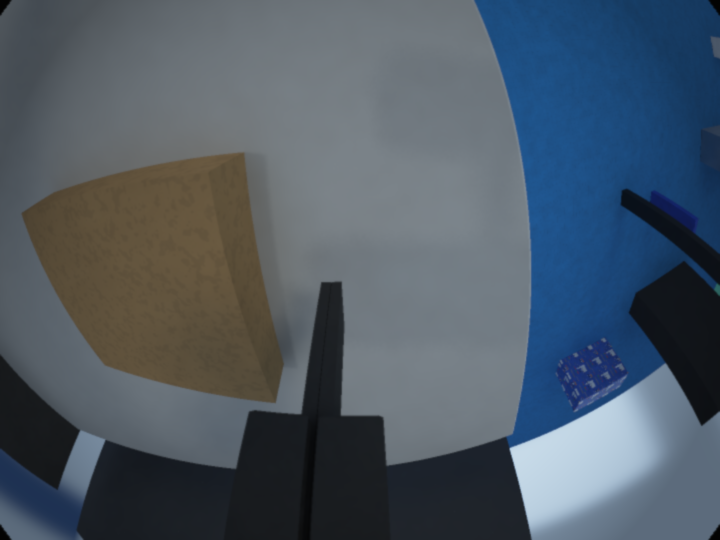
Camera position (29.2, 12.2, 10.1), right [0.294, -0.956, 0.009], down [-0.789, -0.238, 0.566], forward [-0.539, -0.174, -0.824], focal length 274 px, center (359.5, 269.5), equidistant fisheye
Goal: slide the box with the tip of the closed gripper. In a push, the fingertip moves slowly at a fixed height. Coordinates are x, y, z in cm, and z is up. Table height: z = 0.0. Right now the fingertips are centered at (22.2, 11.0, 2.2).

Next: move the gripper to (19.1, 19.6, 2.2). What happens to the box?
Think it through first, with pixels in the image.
The push goes from (333, 303) to (153, 305).
In the image, it goes mostly left.
The center of mass is at (138, 296). Projected to the push's height, it's at (131, 304).
The push's line passes through the center of mass.
Pushing left, through the center of mass, slides it with almost no turn.
Answer: It slides along with almost no turn.

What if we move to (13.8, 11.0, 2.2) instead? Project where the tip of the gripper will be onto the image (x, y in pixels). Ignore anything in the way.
(302, 401)
